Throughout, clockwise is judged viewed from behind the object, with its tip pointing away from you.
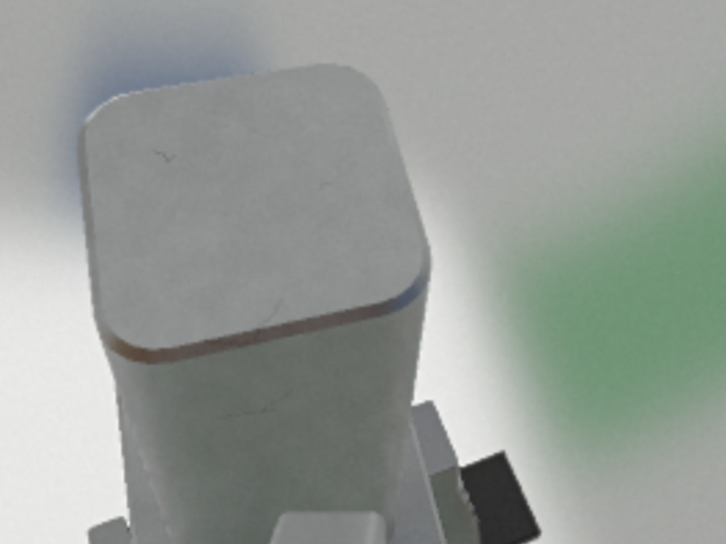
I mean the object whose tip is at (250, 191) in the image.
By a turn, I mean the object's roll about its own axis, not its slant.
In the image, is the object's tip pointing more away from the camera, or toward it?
Toward
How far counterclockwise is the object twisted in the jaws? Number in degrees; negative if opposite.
7
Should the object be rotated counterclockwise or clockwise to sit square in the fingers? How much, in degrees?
Clockwise, 7 degrees
